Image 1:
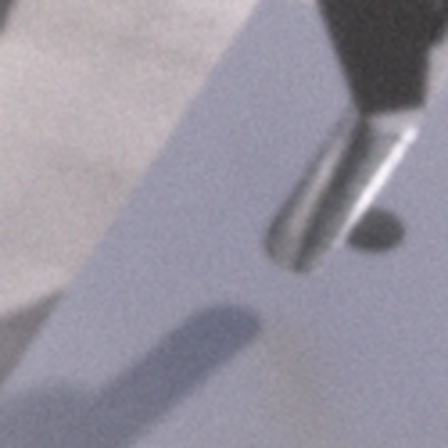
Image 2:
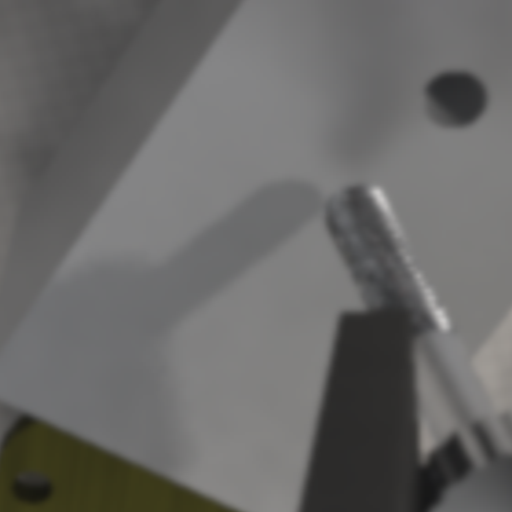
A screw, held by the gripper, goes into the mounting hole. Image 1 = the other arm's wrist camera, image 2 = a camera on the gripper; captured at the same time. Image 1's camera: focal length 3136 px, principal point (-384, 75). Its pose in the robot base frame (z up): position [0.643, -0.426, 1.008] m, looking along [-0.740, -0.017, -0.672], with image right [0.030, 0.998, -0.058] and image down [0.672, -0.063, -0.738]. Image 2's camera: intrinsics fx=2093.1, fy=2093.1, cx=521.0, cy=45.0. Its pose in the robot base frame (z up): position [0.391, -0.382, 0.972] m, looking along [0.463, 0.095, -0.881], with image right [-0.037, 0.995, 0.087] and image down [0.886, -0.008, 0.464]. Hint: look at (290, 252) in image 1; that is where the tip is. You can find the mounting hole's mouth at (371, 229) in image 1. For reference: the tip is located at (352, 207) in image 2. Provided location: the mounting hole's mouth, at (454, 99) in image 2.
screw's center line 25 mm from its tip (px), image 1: (432, 40)
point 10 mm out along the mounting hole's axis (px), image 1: (384, 137)
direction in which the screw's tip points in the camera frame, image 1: [-0.24, 0.64, 0.73]
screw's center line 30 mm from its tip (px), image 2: (493, 480)
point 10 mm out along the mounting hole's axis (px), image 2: (462, 166)
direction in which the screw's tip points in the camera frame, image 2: [-0.37, -0.54, 0.75]
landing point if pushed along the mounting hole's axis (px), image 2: (351, 174)
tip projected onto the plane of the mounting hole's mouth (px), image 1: (285, 296)
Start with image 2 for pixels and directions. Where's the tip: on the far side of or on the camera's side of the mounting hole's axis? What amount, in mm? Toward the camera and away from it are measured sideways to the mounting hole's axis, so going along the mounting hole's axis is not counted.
far side, 6.0 mm
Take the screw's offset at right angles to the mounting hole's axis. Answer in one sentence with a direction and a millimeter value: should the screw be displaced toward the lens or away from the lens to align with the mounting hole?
It should be displaced 6.0 mm toward the lens.
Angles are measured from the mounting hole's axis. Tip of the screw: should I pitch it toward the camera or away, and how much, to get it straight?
Away, 8.5°
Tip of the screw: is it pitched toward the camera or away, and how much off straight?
Toward, 8.5°
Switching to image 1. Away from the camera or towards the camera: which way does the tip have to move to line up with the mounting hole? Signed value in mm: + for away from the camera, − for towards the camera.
8.6
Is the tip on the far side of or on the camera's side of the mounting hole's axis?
camera's side
